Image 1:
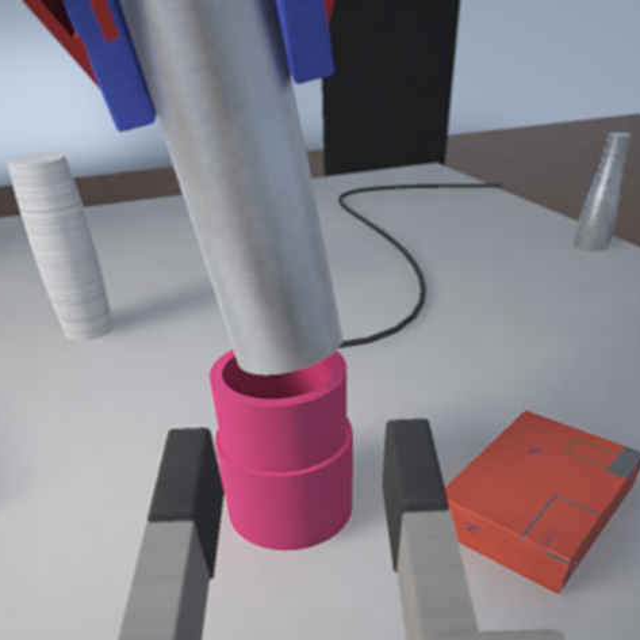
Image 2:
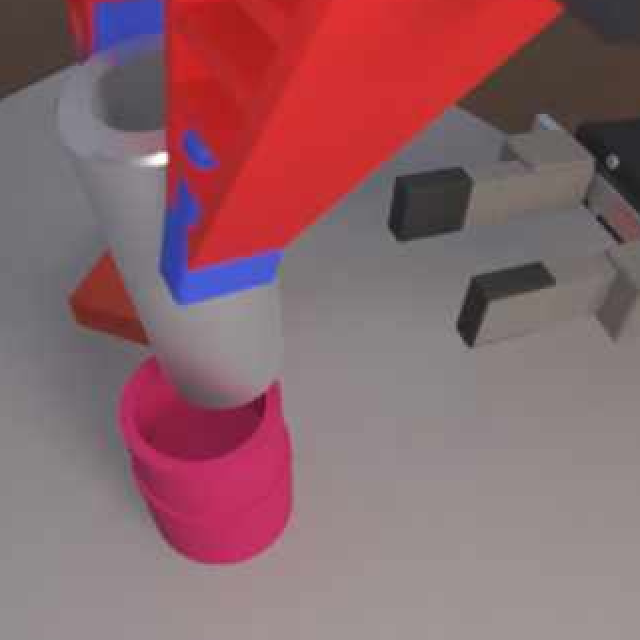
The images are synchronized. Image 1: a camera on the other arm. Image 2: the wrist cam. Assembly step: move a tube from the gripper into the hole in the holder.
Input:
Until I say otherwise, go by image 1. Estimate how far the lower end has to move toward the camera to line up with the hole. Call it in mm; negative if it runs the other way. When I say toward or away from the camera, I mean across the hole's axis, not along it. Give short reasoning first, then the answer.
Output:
Image 1: lower end at x=289, y=347, hole at x=278, y=368
Image 2: lower end at x=221, y=352, hole at x=198, y=402
Let g be the gap along the axis, d the offset away from image 1's camera, and s the offset to the right in image 1
s ≈ 4.3 mm
In image 1 it looks 6.1 mm out along the axis: 0.88 g + 0.48 d - 0.01 s = 6.1
In image 2 it looks 9.3 mm across the axis (right is positive): -0.99 d - 0.14 s = 9.3
Solving: g = 12.4 mm, d = -10.0 mm
So: -10.0
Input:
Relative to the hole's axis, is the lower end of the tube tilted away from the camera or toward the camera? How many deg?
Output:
toward, 4 deg
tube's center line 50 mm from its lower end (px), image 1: x=243, y=171
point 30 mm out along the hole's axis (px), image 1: x=270, y=281
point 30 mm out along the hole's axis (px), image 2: x=182, y=334
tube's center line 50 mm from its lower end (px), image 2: x=193, y=243
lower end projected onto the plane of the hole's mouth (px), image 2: x=226, y=379
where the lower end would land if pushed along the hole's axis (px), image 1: x=292, y=383
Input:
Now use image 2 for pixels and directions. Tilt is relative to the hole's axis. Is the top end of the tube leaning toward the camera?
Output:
Yes
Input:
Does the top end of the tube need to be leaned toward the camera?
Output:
No
